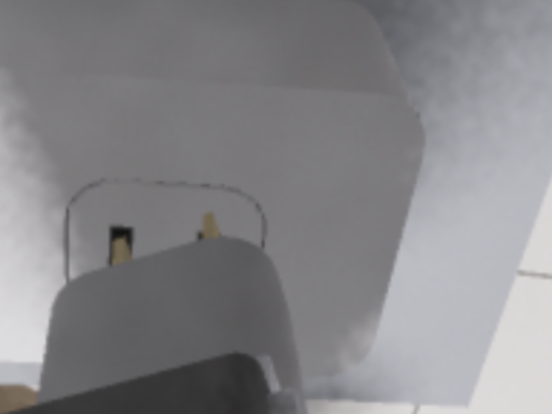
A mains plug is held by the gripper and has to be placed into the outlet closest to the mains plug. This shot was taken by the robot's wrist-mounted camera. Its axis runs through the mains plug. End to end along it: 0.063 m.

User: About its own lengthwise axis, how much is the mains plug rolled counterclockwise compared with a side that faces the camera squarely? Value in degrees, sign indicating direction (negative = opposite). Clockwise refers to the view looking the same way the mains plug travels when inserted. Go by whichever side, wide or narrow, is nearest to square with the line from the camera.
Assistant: 18
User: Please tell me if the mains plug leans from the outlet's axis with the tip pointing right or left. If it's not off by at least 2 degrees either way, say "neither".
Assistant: neither
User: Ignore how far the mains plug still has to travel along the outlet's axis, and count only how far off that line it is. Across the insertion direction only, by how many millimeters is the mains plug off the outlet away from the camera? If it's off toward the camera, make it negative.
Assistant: -6 mm
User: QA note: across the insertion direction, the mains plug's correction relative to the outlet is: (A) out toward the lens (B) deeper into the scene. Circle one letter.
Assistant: B
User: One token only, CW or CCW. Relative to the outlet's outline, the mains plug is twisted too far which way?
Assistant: CCW
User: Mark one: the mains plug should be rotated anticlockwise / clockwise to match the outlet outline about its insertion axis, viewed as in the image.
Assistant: clockwise
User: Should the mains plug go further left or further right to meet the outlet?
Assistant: left
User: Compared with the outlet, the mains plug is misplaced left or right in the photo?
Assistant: Right
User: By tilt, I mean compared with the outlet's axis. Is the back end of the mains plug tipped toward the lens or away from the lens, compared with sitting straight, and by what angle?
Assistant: Toward the lens, 2°
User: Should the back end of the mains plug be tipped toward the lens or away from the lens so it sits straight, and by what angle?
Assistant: Away from the lens, 2°
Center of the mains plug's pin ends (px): (170, 244)
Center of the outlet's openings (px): (163, 253)
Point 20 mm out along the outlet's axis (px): (163, 335)
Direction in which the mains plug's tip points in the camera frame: [-0.01, -0.62, 0.79]
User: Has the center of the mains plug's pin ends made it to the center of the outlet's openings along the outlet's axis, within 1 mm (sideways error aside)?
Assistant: No
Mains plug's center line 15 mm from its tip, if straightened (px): (170, 307)
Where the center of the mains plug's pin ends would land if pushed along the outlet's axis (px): (169, 220)
